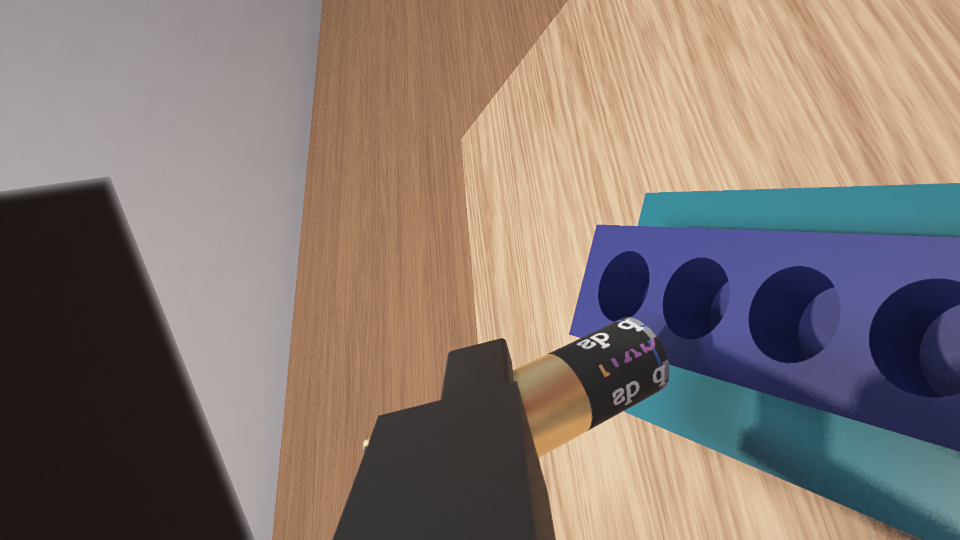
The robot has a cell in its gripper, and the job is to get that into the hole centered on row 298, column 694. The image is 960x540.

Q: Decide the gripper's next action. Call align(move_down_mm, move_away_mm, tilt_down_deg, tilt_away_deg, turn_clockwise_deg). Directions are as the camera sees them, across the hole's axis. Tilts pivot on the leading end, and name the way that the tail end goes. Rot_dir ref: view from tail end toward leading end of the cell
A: align(-15.8, -0.7, -33, 1, 0)
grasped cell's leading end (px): [641, 353]
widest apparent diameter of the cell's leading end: 82 px
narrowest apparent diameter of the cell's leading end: 45 px
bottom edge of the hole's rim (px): [683, 338]
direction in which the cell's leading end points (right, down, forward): [0.85, -0.33, 0.40]
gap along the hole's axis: 10.8 mm
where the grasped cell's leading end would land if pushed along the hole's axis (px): [674, 361]
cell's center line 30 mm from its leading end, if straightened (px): [535, 328]
